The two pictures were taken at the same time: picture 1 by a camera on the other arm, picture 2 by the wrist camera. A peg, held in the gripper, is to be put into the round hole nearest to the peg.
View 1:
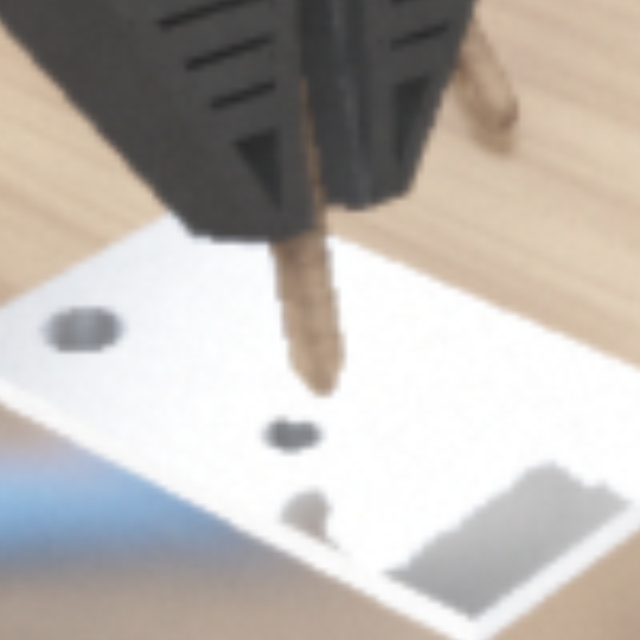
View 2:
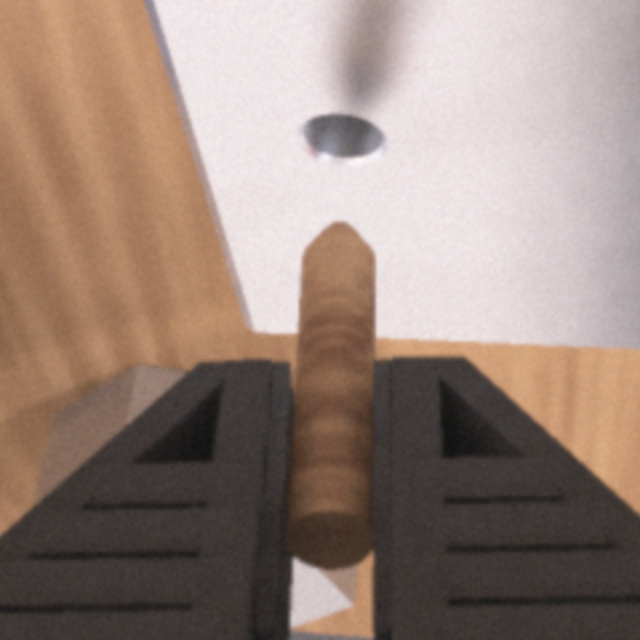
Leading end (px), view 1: [323, 397]
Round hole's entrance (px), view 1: [292, 432]
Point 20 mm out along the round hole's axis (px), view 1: [288, 236]
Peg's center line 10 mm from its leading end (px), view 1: [306, 287]
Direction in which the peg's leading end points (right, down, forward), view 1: [0.16, 0.94, 0.32]
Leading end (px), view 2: [339, 231]
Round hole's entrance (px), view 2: [342, 140]
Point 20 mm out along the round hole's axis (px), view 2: [308, 394]
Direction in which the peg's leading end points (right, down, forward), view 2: [0.01, -0.55, 0.84]
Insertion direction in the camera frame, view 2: [0.10, -0.77, 0.63]
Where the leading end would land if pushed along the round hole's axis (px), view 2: [347, 169]
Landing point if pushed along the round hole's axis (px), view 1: [324, 448]

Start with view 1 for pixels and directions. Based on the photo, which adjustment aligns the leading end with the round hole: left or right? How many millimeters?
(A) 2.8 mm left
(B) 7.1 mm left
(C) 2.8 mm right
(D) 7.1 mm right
A

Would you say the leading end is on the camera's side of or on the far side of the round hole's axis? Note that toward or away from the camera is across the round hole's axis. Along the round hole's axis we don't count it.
Camera's side

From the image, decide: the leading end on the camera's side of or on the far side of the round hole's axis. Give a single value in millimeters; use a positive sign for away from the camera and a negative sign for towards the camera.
-2.6

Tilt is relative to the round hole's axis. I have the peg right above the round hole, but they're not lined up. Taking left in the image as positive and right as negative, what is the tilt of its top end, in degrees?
8°

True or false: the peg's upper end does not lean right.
true

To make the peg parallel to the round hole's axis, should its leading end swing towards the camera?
No

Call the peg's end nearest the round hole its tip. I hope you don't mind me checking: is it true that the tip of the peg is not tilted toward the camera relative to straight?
No

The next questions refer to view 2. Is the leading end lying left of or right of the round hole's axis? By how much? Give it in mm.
0.7 mm right
